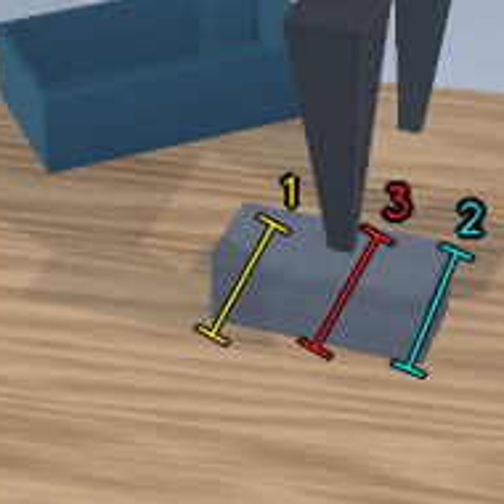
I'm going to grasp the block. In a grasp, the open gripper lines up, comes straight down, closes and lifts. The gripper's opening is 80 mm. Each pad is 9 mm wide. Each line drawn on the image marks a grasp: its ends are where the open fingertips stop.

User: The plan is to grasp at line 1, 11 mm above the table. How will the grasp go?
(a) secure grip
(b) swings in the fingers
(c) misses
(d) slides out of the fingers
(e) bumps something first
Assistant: a
